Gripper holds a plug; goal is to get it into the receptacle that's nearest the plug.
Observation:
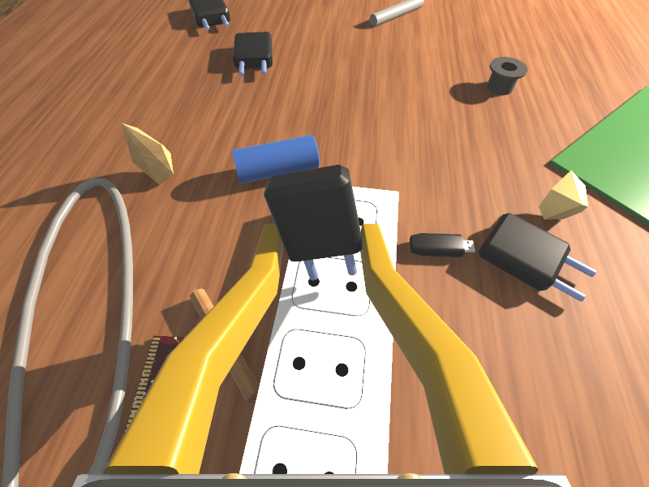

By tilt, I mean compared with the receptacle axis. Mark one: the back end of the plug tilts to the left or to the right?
left
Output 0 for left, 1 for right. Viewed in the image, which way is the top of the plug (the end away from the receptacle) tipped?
0
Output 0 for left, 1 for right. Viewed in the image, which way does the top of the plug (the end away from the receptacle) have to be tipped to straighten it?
1
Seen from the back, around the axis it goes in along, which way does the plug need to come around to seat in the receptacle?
Clockwise
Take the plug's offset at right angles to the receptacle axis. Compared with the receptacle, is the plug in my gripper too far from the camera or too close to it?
It's too far from the camera.
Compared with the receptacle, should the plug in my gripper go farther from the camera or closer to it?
It should go closer to the camera.
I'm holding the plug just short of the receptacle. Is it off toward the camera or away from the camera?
It's off away from the camera.
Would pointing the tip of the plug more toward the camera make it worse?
Yes
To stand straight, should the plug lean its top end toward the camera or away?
toward
